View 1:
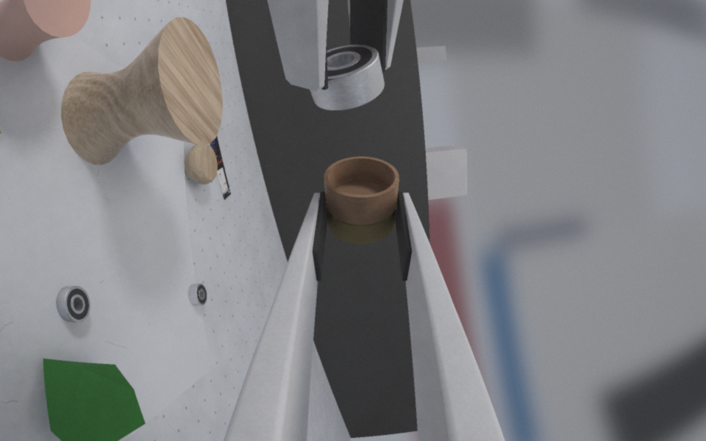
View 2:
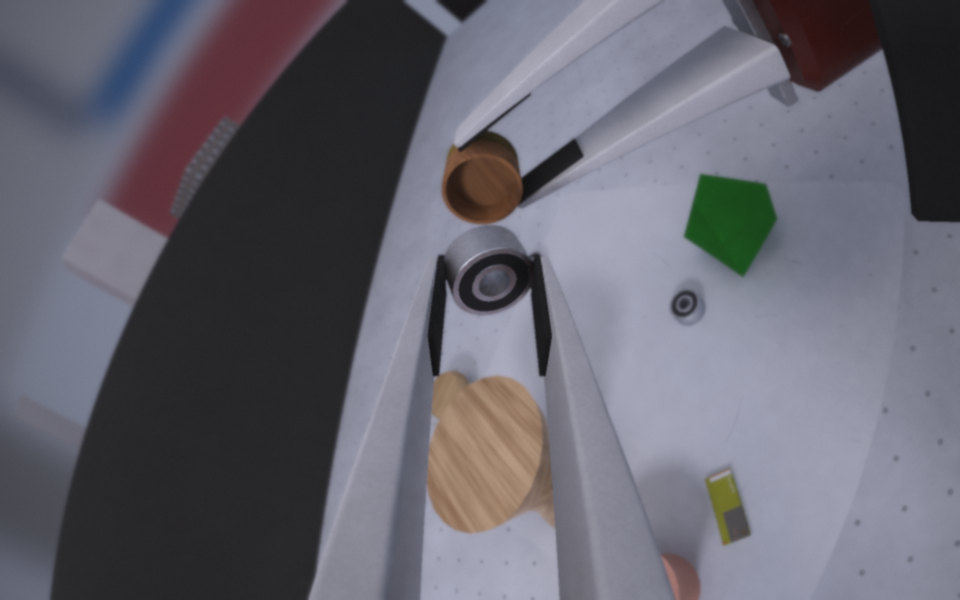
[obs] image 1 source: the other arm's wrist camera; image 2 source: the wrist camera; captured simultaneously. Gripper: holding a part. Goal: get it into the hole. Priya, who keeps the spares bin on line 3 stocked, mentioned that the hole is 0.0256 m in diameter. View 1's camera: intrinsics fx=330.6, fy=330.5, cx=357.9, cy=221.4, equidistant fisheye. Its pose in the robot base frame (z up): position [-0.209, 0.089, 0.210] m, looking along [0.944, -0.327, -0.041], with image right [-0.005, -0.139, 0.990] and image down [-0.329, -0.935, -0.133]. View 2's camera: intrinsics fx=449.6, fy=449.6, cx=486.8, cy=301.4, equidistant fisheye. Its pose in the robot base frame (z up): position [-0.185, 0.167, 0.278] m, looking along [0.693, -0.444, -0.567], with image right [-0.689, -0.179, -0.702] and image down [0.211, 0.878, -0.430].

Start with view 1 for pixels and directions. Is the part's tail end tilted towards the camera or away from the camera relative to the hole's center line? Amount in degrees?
towards, 12 degrees
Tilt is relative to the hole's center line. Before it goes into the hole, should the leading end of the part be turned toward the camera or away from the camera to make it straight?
toward
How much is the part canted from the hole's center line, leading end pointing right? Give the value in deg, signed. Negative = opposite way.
+12
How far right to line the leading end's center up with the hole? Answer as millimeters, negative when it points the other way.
+4.6
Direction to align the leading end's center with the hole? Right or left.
right
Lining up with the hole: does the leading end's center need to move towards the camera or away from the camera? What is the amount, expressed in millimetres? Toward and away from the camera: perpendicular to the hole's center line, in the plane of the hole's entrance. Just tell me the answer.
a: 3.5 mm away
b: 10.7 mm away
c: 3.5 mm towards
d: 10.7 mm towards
c
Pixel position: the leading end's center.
(348, 89)
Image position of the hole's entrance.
(361, 175)
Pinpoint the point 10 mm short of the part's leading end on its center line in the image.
(341, 64)
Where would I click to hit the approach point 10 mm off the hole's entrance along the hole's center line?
(361, 152)
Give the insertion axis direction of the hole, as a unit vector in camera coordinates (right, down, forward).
[0.00, 0.75, 0.66]
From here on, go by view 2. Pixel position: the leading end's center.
(482, 259)
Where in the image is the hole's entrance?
(481, 190)
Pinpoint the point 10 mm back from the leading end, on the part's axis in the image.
(493, 280)
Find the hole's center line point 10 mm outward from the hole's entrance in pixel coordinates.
(481, 204)
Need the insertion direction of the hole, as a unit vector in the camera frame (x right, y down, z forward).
[0.00, -0.67, 0.74]
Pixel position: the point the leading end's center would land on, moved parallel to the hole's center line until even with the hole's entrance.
(483, 204)
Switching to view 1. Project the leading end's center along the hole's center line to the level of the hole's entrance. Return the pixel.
(349, 170)
